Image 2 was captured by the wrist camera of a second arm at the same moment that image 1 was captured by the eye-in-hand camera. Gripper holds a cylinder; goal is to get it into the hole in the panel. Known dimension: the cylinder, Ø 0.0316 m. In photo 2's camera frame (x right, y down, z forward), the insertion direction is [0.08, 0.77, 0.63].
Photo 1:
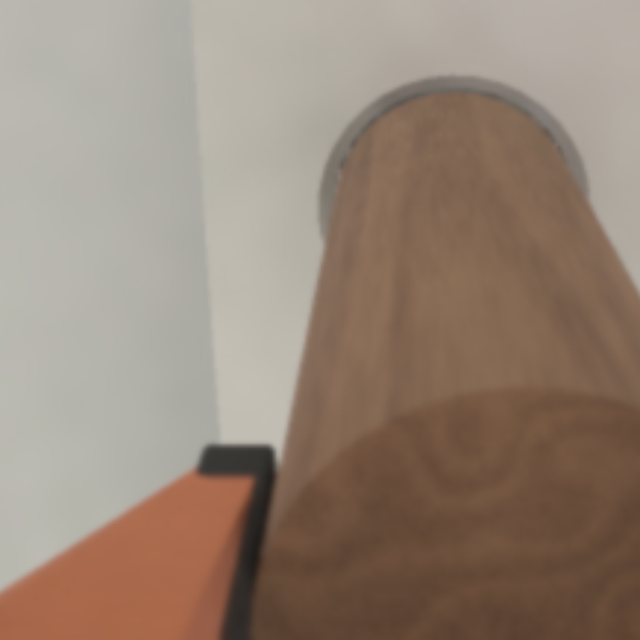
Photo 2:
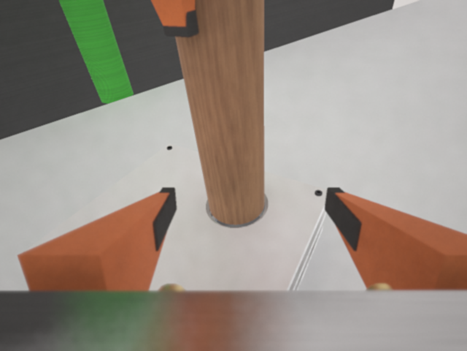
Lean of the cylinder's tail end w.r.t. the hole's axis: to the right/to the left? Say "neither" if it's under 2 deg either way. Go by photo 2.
neither
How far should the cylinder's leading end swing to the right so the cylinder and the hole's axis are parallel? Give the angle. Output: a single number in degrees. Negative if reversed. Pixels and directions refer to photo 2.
0
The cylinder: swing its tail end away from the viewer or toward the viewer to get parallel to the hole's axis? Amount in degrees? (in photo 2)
0 deg
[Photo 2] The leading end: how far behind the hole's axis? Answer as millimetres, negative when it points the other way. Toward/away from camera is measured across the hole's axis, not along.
0.0
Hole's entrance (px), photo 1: (454, 210)
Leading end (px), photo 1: (454, 210)
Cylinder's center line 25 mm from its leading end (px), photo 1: (462, 260)
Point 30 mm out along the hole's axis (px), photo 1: (463, 272)
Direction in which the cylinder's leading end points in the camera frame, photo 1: [0.00, -0.34, 0.94]
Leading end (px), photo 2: (236, 203)
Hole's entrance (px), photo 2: (236, 203)
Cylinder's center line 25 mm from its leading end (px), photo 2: (233, 168)
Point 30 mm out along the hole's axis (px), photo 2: (232, 161)
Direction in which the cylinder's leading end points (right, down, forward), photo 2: [0.08, 0.77, 0.64]
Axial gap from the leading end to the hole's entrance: 0.3 mm
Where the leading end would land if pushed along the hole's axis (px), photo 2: (236, 203)
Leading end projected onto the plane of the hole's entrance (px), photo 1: (454, 210)
